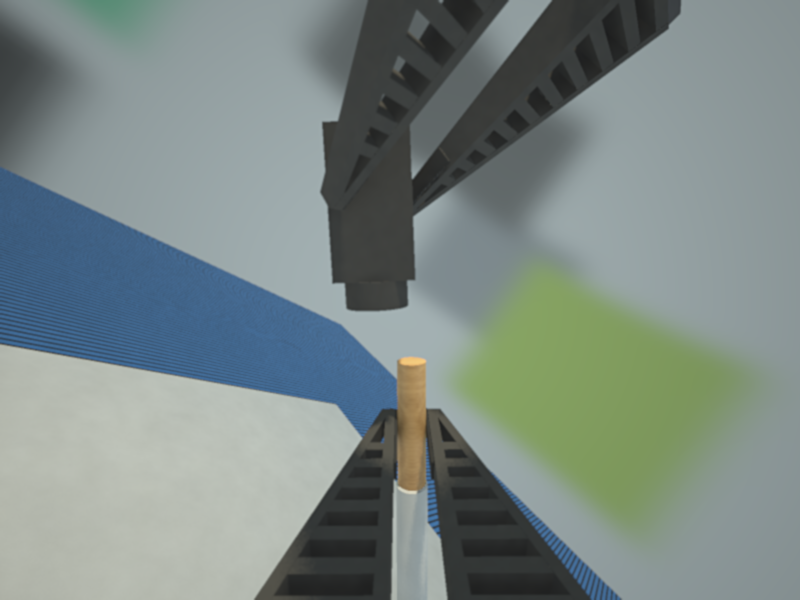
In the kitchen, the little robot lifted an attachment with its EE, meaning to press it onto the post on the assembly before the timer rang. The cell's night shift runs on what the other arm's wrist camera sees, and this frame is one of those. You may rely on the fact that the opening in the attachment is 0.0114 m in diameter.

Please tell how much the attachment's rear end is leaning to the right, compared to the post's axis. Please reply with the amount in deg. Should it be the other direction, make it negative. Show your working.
Leading end at (377, 307)
30 mm back along its center line: (373, 218)
If it were straight, that would be at (376, 219)
The difference has a component of 3.1 px to the left
At about 2.96 px/mm, that's 3.1 / 2.96 = 1.0 mm
Its rear end leans asin(1.0 / 30) = 2° that way, so its leading end points to the right
So: -2

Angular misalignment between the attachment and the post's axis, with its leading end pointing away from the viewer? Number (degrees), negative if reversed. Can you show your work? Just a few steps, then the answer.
If it were straight, the attachment would be seen about 83° from end-on
It's seen about 82° from end-on
Its rear end leans 83 - 82 = 1° toward the viewer, so its leading end points away from the viewer
So: 1
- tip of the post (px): (411, 361)
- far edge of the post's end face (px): (410, 357)
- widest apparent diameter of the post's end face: 29 px
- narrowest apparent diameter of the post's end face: 8 px
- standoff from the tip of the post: 20.5 mm
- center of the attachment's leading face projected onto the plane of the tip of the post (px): (378, 364)
